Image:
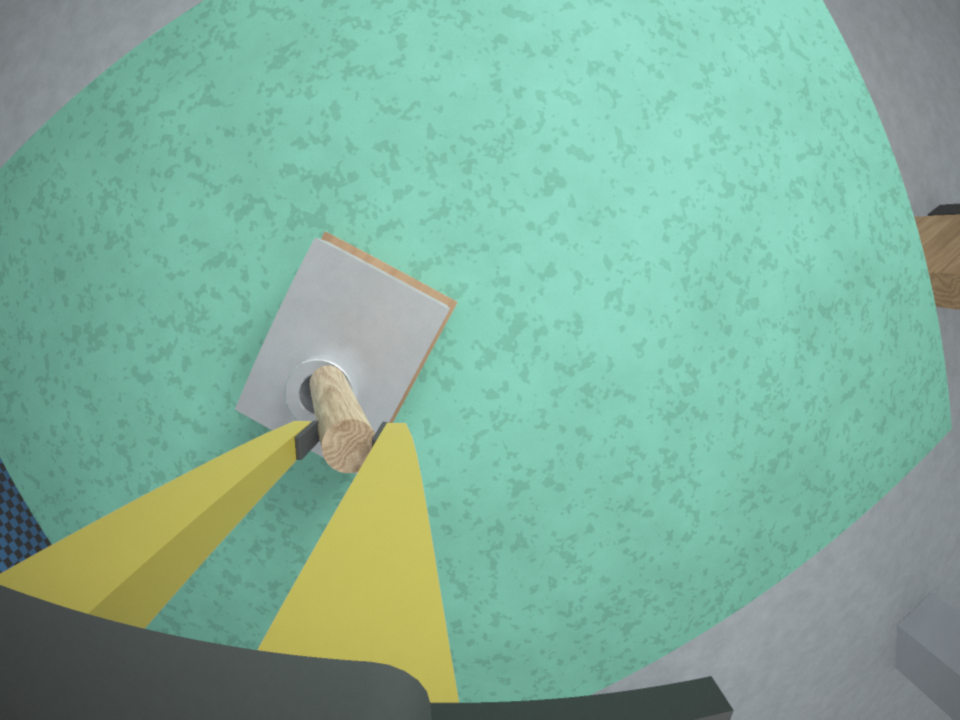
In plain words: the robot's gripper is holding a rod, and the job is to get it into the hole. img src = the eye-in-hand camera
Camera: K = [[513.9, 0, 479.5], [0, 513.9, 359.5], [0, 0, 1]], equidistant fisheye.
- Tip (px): (327, 383)
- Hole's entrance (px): (318, 395)
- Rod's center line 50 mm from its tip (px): (338, 413)
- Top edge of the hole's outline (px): (317, 374)
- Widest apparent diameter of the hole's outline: 42 px
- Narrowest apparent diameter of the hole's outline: 39 px
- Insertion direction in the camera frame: [-0.10, -0.16, 0.98]
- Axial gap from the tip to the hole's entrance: 0.6 cm
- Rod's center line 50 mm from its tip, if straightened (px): (301, 413)
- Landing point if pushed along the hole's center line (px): (330, 380)
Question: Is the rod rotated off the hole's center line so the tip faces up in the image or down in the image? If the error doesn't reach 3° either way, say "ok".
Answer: ok
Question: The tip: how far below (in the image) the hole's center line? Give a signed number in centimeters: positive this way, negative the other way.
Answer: -0.7
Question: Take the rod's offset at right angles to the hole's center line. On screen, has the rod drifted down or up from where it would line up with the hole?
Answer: Up
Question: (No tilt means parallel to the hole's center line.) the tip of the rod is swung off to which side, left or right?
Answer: left
